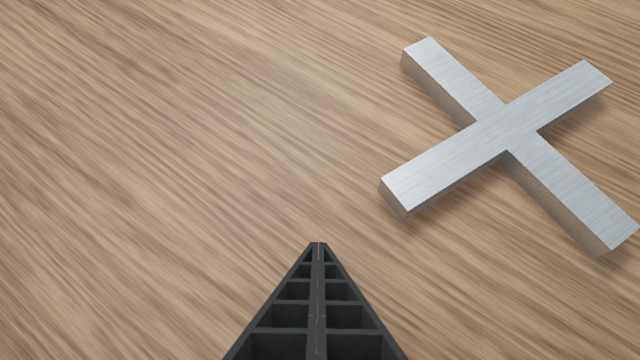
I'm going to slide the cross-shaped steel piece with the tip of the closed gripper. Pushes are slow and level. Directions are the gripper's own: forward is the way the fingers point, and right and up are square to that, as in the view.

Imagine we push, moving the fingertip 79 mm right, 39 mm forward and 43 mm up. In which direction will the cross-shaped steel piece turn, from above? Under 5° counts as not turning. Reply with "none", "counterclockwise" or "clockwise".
none
